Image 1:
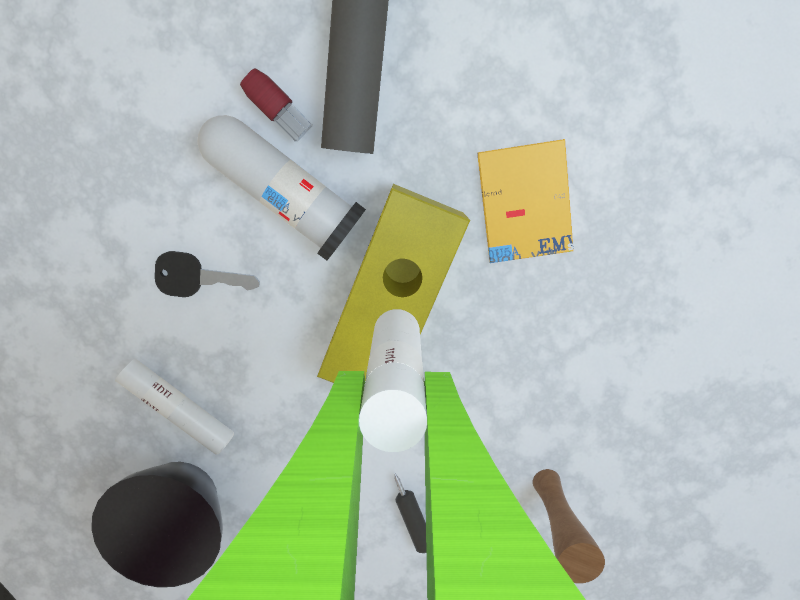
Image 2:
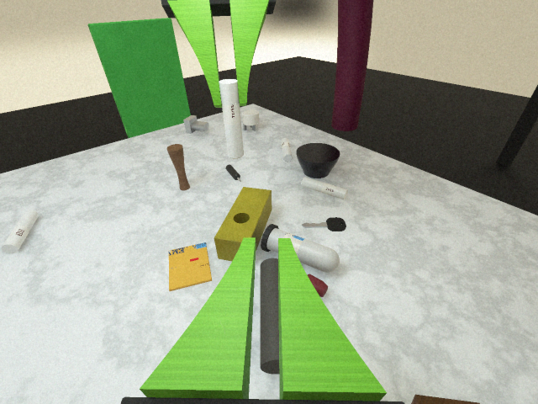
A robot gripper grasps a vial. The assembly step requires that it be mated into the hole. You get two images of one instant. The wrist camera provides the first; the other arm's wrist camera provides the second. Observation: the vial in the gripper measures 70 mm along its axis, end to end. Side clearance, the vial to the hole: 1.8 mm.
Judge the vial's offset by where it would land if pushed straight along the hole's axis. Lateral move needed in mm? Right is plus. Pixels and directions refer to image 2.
-1.7 mm
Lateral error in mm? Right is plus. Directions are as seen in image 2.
1.7 mm
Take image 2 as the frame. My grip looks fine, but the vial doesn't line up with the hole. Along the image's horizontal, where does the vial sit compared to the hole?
To the right of it.
